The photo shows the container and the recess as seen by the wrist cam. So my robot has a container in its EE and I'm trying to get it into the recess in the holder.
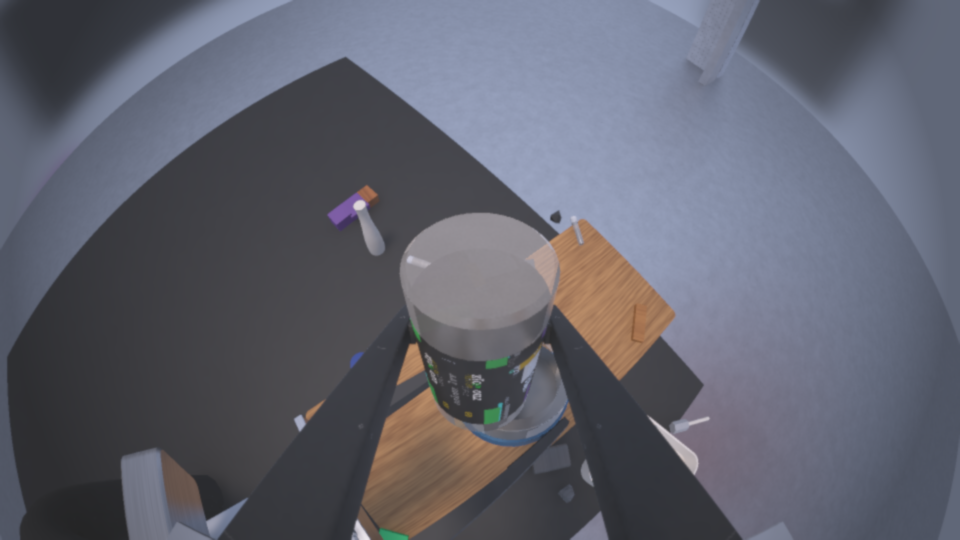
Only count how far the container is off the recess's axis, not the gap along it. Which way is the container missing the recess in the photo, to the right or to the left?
It's missing it to the left.
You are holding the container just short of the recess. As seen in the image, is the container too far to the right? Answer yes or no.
No
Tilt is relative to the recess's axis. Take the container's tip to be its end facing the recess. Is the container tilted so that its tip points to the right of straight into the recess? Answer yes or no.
no
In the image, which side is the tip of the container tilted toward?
Left
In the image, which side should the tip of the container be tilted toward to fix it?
Right
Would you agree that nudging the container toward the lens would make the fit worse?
Yes
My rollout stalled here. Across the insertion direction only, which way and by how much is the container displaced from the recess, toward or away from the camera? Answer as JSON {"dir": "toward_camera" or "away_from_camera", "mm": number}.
{"dir": "toward_camera", "mm": 8.8}
